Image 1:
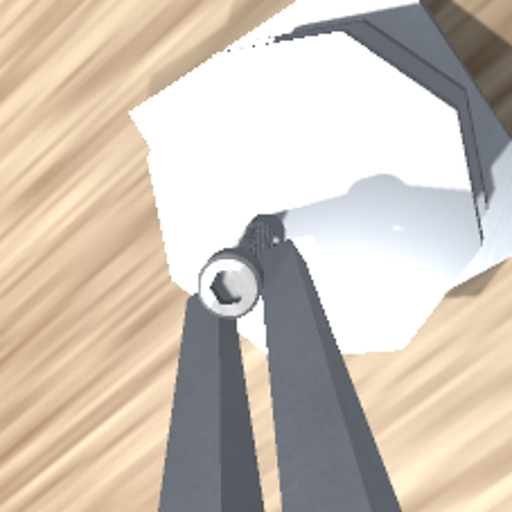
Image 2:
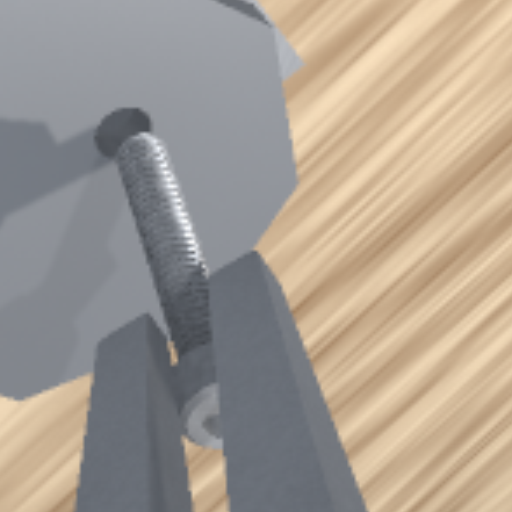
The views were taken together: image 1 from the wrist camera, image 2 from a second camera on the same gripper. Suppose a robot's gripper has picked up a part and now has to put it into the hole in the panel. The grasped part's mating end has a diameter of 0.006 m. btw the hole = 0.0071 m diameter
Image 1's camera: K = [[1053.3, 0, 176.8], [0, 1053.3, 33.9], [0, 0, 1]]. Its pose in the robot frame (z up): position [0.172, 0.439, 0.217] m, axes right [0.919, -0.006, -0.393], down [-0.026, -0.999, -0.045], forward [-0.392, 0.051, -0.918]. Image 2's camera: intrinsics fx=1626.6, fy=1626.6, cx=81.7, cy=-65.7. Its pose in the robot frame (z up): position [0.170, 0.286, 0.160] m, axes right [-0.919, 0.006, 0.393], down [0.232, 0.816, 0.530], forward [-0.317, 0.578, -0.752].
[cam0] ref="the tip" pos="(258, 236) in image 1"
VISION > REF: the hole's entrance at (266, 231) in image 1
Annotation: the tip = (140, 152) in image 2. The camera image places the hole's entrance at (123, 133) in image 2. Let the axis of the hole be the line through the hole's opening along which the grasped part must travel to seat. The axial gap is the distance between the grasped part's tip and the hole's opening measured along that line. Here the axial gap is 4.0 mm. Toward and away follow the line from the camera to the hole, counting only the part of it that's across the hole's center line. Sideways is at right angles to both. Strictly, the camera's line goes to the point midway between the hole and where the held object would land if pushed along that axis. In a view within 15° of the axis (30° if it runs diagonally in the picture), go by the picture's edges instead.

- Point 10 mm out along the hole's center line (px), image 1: (253, 247)
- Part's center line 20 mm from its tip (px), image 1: (244, 259)
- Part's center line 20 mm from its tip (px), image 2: (181, 276)
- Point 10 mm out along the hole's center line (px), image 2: (154, 182)
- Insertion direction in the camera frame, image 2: [-0.31, -0.43, 0.84]
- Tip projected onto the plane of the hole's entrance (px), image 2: (128, 133)
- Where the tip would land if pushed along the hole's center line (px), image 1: (263, 230)
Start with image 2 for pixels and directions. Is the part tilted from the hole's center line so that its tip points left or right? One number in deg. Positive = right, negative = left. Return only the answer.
9
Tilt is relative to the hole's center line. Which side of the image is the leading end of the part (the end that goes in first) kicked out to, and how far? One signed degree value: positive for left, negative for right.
-9°
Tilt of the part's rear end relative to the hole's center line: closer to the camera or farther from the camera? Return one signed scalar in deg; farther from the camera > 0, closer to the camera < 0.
1
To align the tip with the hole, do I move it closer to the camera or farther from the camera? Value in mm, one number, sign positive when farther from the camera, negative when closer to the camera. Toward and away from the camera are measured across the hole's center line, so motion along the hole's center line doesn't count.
0
